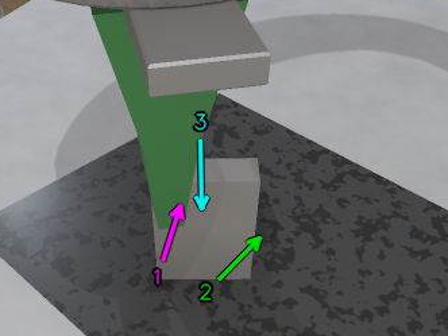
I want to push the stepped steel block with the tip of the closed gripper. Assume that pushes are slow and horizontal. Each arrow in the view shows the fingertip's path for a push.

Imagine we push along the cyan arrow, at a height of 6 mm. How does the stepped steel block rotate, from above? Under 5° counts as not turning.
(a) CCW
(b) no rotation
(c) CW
b
